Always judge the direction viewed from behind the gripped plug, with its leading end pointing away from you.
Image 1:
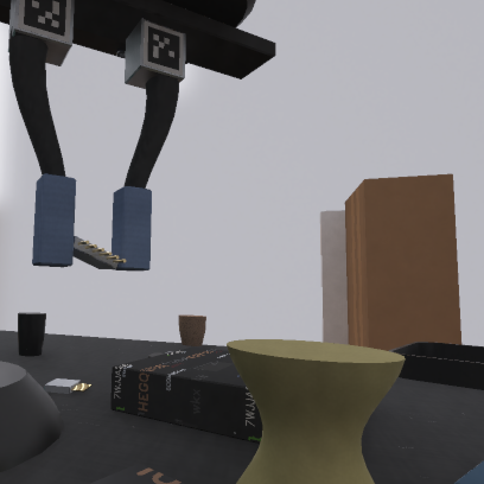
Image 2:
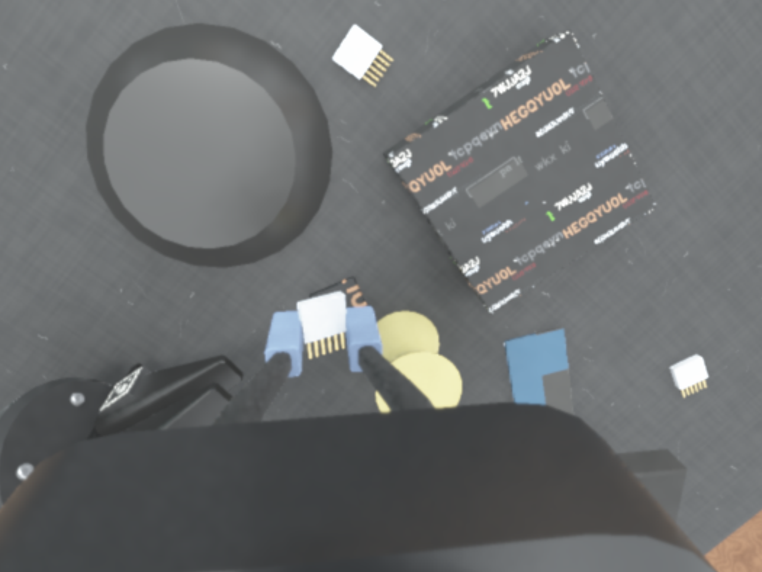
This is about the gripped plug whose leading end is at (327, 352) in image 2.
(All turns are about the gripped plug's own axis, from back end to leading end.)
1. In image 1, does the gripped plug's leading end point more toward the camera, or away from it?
toward
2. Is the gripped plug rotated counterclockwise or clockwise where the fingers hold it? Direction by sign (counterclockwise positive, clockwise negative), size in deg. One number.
+21.1
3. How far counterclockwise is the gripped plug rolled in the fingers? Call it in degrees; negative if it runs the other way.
+21.1
